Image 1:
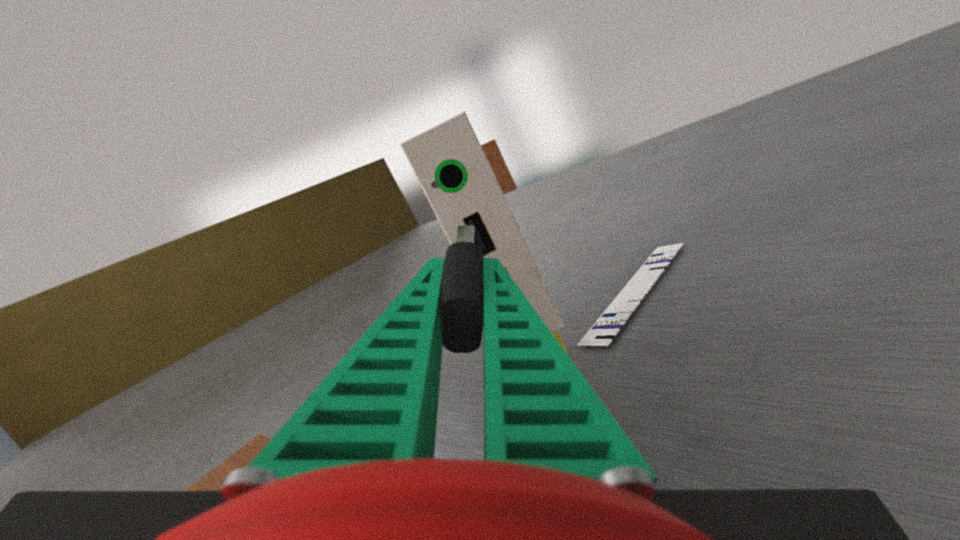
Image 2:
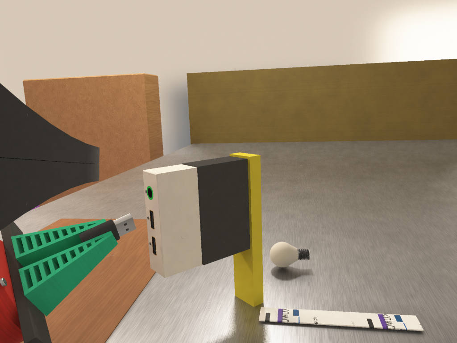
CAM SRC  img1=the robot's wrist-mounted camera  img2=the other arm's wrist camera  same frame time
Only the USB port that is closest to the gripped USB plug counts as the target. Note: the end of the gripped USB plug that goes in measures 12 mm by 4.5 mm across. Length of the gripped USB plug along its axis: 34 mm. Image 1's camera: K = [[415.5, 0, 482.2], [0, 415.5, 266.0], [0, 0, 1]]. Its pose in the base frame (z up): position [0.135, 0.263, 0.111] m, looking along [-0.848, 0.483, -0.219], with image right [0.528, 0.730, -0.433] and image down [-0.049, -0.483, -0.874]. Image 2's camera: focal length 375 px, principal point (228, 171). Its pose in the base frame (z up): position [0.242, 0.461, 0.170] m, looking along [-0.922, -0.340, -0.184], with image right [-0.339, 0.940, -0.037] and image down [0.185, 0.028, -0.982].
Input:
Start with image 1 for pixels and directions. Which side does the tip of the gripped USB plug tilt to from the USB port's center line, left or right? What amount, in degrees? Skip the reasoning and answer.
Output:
Right, 3 degrees
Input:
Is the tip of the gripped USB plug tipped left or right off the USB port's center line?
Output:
Right
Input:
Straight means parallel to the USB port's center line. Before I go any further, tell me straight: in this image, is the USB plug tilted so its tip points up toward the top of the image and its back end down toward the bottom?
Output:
Yes
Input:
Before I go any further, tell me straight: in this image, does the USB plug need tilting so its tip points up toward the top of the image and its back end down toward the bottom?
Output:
No
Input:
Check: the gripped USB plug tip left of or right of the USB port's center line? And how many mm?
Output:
Left, 4.2 mm
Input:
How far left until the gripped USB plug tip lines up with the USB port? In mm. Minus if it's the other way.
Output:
-4.2
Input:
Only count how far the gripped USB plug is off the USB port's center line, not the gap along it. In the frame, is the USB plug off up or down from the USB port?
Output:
down
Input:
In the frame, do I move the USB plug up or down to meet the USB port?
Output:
up
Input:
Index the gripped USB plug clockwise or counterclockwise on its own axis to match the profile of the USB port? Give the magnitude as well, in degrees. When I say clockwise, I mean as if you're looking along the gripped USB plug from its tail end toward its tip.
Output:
Counterclockwise, 25 degrees
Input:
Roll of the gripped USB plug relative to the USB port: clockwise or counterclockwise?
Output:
Clockwise
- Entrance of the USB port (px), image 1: (479, 234)
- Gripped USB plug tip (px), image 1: (466, 245)
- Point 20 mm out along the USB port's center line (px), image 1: (483, 245)
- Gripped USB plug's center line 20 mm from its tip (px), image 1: (463, 287)
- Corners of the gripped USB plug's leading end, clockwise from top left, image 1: (457, 225), (474, 225), (474, 264), (458, 264)
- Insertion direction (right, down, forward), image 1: [-0.06, -0.21, 0.97]
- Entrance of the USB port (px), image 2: (152, 219)
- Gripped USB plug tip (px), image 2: (133, 221)
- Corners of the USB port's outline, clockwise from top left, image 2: (149, 210), (153, 211), (154, 229), (151, 227)
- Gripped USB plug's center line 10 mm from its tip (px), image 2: (119, 227)
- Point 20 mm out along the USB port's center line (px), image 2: (124, 226)
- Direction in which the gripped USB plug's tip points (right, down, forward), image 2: [0.85, -0.38, 0.37]
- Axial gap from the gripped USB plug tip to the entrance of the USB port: 11.6 mm
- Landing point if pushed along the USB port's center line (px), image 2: (149, 217)
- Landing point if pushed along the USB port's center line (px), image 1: (465, 238)
